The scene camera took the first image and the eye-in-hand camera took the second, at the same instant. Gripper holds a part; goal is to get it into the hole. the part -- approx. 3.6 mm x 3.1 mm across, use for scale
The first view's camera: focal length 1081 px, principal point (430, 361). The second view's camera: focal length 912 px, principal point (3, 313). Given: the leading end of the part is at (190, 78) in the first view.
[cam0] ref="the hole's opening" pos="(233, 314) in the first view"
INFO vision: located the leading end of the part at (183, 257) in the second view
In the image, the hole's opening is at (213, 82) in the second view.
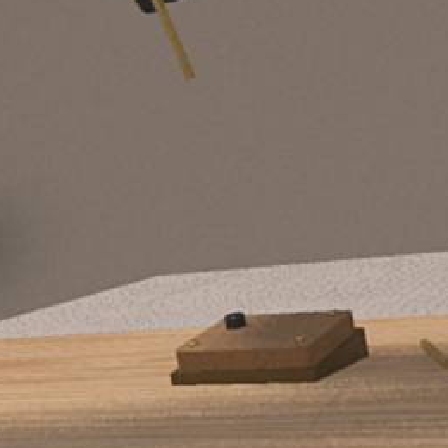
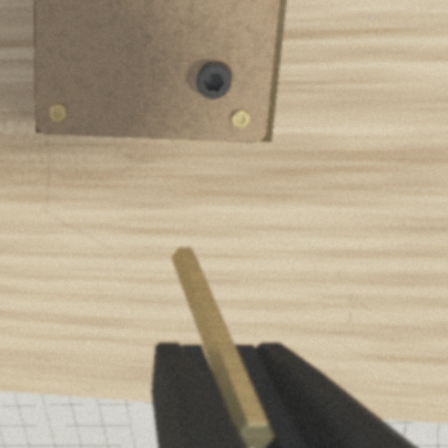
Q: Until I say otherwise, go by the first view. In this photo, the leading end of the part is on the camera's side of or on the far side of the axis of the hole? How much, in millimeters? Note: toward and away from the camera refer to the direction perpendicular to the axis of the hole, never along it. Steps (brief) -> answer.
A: The first view: leading end at (190, 78), hole at (233, 314)
The second view: leading end at (183, 257), hole at (213, 82)
Let g be the gap along the axis, d the offset away from the first view's camera, and s the offset to the right in the first view
s ≈ 2.9 mm
In the first view it looks 79.0 mm out along the axis: 0.97 g + 0.25 d = 79.0
In the second view it looks 23.4 mm out along the axis: 0.22 g + 0.75 d + 0.62 s = 23.4
Solving: g = 80.1 mm, d = 5.3 mm
Answer: far side, 5.3 mm

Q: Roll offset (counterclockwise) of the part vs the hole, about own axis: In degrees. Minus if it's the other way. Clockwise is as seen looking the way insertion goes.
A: -2

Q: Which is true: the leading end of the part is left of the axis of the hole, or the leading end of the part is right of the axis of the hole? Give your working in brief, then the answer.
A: Leading end at (190, 78), hole at (233, 314)
Gap along the axis ≈ 80.3 mm
Pushed straight in, it lands at (241, 309)
Its miss has a component of 8.5 px right
Scale that way ≈ 2.88 px/mm
Offset = 8.5 / 2.88 = 3.0 mm
Answer: right

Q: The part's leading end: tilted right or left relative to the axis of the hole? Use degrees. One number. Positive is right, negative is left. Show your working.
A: Leading end at (190, 78)
20 mm back along its center line: (165, 19)
If it were straight, that would be at (177, 15)
The difference has a component of 12.2 px left
At about 3.12 px/mm, that's 12.2 / 3.12 = 3.9 mm
Its rear end leans asin(3.9 / 20) = 11° that way, so its leading end points right
Answer: 11

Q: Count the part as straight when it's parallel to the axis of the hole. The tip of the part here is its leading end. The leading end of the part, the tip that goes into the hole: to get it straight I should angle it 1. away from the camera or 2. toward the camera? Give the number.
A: 1

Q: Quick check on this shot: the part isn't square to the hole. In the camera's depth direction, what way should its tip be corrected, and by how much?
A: Away from the camera, 7°

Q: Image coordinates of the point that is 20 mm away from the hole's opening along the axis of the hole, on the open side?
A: (221, 259)

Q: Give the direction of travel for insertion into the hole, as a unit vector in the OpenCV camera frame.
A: [0.15, 0.94, 0.32]

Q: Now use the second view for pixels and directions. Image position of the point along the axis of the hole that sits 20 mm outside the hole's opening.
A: (209, 106)

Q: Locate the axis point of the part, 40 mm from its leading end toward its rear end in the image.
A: (249, 419)

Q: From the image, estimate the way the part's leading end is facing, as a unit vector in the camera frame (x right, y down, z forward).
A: [0.02, -0.45, 0.89]

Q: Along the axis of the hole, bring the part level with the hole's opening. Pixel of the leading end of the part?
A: (212, 108)
